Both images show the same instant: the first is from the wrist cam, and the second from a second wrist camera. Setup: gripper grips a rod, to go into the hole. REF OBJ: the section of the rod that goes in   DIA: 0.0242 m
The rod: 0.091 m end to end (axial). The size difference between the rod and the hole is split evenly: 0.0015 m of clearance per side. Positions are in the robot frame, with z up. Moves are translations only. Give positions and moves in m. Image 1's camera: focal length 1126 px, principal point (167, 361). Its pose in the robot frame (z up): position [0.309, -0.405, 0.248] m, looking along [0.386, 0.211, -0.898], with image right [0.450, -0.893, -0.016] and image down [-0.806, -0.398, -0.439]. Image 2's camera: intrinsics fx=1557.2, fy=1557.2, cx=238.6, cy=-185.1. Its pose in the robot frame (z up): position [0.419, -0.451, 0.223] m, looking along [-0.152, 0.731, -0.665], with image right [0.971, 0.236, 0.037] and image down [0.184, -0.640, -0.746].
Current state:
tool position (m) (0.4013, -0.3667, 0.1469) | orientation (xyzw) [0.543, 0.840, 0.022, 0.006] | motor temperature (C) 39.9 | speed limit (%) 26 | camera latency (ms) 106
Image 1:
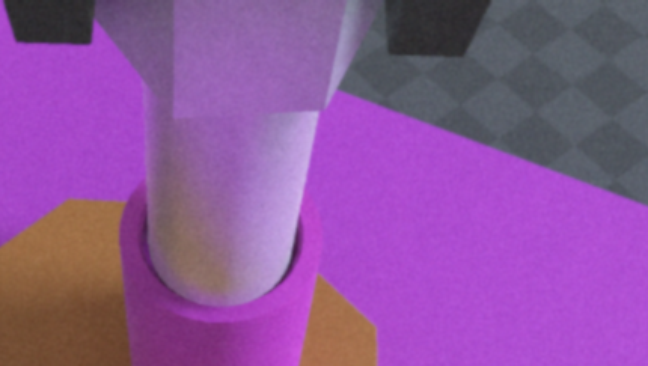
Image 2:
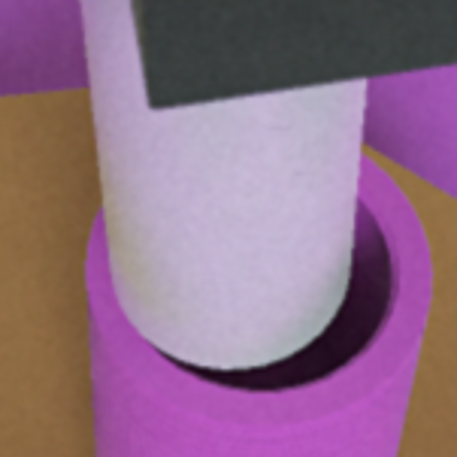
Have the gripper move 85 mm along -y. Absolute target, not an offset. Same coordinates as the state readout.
(0.4013, -0.4517, 0.1469)

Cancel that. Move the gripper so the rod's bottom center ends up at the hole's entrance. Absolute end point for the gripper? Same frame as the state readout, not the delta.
(0.4041, -0.3655, 0.1453)
